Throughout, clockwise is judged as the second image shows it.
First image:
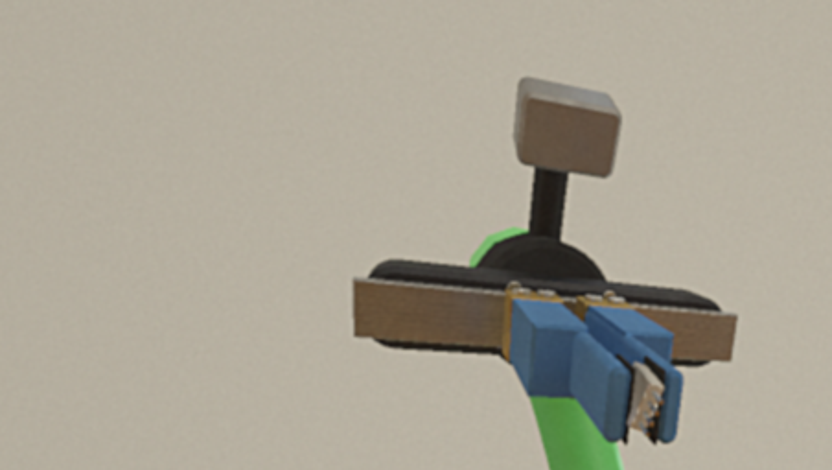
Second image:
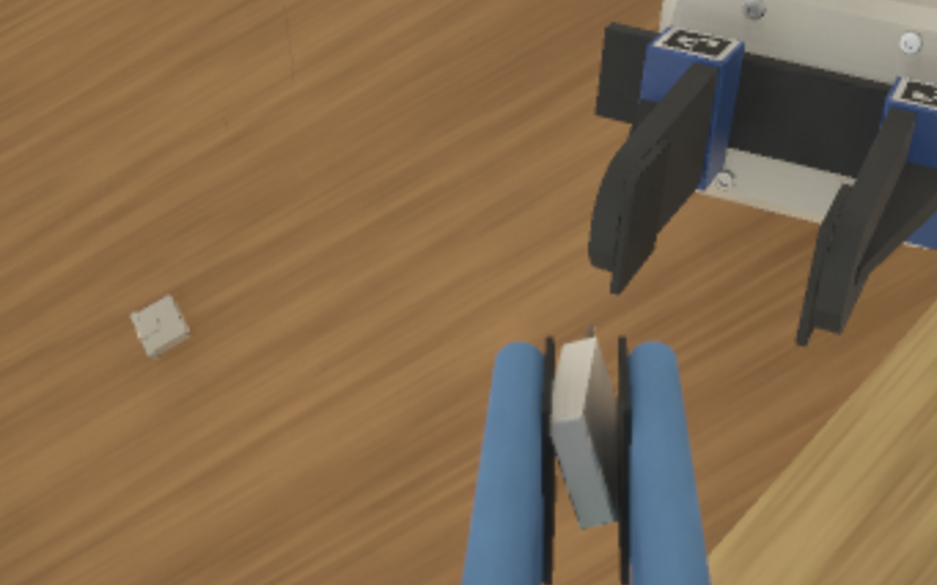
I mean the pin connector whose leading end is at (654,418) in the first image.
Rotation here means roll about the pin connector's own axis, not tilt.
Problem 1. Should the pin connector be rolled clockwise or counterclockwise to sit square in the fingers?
clockwise
